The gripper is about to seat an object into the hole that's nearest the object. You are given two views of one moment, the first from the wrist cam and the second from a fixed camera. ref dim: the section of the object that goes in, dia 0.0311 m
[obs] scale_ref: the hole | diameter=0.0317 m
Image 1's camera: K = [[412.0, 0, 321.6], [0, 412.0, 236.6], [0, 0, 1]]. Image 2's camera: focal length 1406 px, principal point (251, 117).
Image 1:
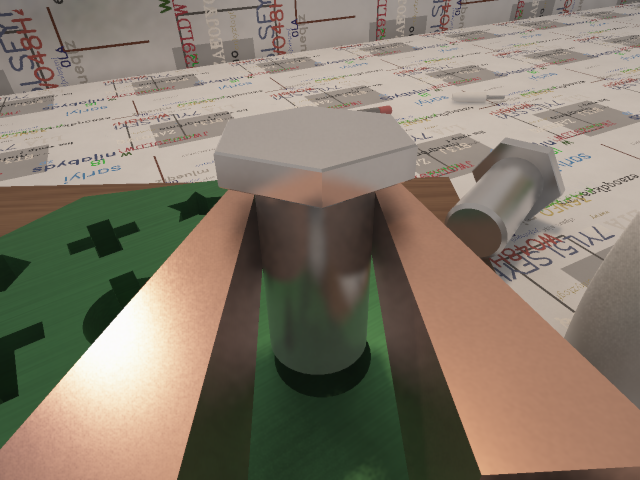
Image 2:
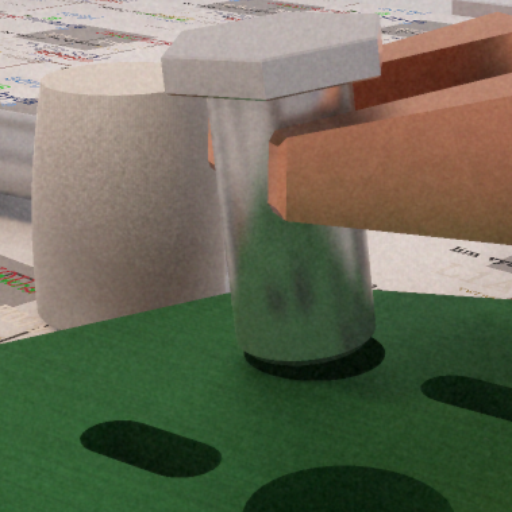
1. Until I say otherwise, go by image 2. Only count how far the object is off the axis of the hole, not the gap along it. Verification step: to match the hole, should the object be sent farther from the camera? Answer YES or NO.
YES

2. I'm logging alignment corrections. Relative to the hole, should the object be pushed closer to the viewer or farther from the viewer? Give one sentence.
It should be pushed farther from the viewer.

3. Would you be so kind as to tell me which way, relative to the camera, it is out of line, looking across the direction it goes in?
Toward the camera

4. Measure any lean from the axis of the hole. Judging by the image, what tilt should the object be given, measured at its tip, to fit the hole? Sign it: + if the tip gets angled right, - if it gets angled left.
-5.6°

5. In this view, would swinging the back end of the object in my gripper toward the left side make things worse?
Yes

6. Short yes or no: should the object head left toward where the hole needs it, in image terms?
No

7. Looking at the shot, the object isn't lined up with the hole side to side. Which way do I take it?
Right

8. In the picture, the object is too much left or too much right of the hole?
Too much left
